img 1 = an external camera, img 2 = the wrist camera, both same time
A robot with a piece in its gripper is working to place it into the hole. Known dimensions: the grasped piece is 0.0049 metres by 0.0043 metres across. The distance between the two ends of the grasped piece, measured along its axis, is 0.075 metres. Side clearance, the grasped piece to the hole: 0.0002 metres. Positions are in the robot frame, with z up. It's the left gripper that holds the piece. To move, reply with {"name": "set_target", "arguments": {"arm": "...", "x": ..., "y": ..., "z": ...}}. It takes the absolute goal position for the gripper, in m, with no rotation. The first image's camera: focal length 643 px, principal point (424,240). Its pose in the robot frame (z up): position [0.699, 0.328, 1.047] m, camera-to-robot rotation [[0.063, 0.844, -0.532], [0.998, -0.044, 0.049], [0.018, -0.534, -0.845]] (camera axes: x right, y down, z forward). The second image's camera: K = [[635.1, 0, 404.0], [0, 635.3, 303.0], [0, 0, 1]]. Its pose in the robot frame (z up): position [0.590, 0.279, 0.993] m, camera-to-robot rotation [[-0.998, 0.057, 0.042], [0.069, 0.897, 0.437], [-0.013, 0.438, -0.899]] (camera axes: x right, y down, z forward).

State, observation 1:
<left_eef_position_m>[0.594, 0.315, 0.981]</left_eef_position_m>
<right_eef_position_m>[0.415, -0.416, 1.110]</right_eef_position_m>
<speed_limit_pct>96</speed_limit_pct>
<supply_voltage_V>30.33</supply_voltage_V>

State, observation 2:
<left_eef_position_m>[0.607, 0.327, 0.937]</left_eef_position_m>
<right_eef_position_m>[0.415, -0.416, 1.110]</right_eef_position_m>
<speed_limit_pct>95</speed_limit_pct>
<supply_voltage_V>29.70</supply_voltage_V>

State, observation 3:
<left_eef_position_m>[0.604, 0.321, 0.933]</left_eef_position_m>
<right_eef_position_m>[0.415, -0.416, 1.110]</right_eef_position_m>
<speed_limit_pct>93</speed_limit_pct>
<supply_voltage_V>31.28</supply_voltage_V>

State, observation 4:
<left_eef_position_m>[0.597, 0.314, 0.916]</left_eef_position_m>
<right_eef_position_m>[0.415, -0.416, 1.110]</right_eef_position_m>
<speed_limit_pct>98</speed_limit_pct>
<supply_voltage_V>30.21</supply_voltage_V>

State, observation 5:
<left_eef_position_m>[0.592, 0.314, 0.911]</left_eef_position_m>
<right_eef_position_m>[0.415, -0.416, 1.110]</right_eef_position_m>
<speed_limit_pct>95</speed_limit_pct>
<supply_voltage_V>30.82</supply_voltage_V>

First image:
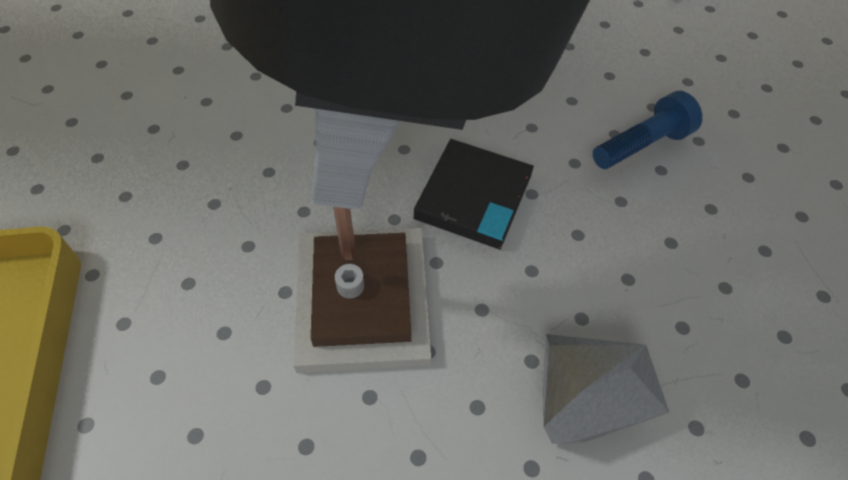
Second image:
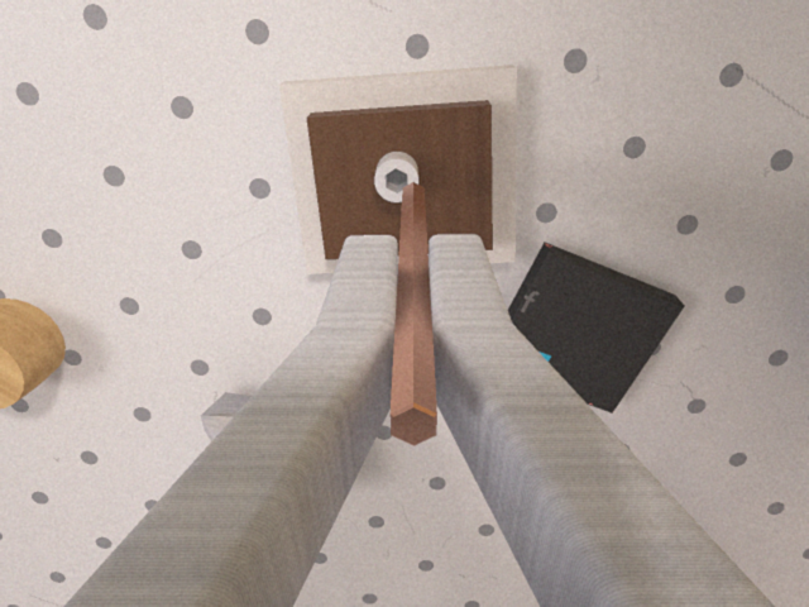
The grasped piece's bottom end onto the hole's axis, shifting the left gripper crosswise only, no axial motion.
{"name": "set_target", "arguments": {"arm": "left", "x": 0.595, "y": 0.313, "z": 0.911}}
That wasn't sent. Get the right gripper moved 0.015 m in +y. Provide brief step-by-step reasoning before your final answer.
Now at [0.415, -0.416, 1.110]
Move by [0.000, 0.015, 0.000]
x: 0.415 + 0.000 = 0.415
y: -0.416 + 0.015 = -0.401
z: 1.110 + 0.000 = 1.110
So: {"name": "set_target", "arguments": {"arm": "right", "x": 0.415, "y": -0.401, "z": 1.110}}
